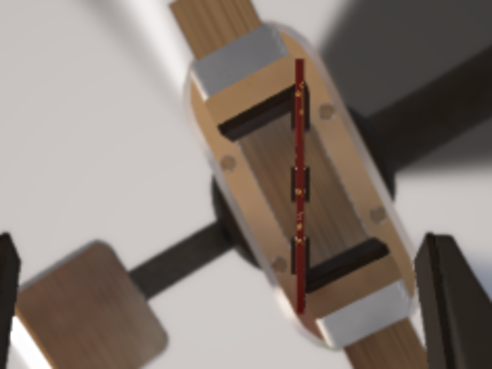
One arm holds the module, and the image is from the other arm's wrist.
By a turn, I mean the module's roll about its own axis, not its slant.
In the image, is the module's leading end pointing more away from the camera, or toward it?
toward
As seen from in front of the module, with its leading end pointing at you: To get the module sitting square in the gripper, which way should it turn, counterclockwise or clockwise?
counterclockwise
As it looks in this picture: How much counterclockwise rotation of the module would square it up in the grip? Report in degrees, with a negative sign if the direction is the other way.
26
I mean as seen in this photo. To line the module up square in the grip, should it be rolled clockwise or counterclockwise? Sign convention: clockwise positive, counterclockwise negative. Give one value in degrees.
-26
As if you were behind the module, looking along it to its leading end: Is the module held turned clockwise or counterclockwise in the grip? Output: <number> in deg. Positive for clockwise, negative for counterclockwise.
-26
